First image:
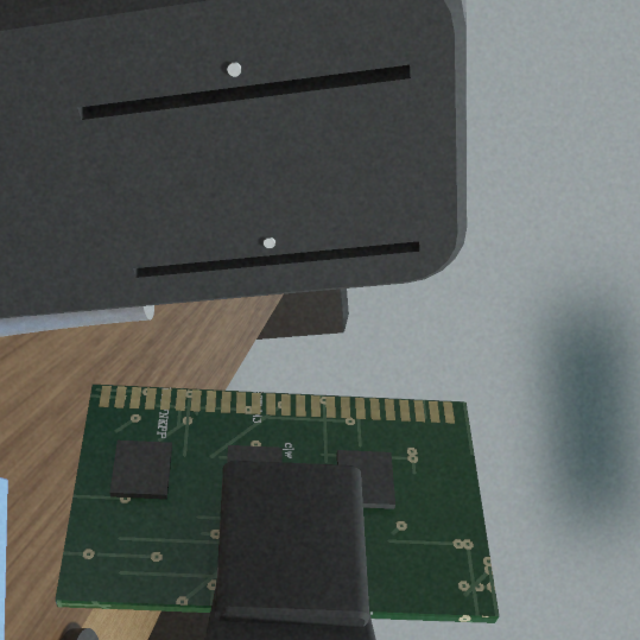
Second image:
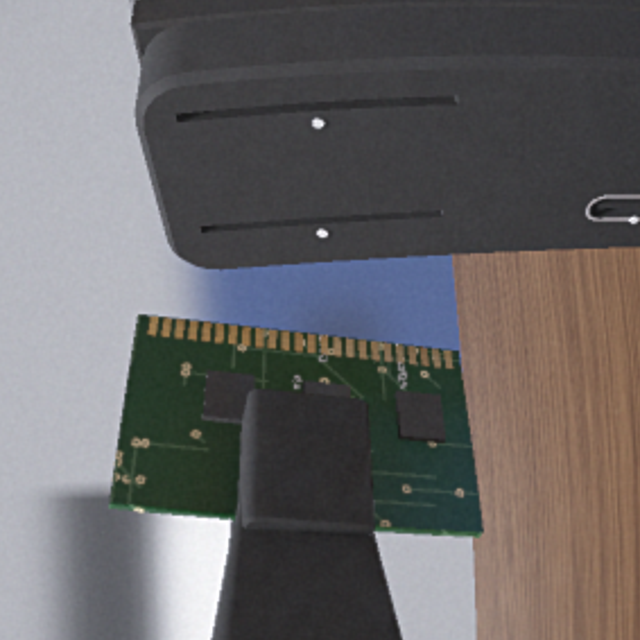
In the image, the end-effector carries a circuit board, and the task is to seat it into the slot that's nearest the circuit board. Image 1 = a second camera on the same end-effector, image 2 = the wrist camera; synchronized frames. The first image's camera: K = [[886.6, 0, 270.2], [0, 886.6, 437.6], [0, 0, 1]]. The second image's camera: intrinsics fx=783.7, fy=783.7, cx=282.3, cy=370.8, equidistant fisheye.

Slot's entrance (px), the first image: (273, 260)
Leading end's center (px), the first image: (280, 395)
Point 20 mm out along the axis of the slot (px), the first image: (264, 335)
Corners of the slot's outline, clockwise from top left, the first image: (133, 268), (418, 241), (419, 251), (136, 277)
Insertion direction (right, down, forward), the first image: [0.07, -0.74, 0.67]
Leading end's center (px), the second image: (302, 334)
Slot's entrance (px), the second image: (317, 106)
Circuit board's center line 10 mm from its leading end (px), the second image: (302, 387)
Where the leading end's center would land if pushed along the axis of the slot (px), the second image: (289, 144)
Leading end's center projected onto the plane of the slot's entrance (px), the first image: (297, 213)
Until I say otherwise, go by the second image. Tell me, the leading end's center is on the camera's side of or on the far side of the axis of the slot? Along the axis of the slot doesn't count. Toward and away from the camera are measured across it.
Far side
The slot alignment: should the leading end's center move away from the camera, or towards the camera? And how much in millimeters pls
9 mm towards
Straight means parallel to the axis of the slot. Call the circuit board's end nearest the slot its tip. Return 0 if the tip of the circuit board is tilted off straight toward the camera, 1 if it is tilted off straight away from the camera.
1
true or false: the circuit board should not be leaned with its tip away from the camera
true
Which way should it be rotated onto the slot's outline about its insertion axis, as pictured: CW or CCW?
CCW
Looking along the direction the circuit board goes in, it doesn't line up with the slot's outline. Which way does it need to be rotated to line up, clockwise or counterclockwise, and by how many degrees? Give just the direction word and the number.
counterclockwise 13
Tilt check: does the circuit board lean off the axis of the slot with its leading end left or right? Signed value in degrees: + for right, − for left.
2
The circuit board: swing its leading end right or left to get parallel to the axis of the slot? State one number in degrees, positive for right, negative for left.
-2
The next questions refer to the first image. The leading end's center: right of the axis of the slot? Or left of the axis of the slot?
Right
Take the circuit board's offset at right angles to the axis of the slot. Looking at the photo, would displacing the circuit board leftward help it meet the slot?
Yes
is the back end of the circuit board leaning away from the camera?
yes
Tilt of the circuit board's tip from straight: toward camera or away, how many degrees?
Toward, 5°
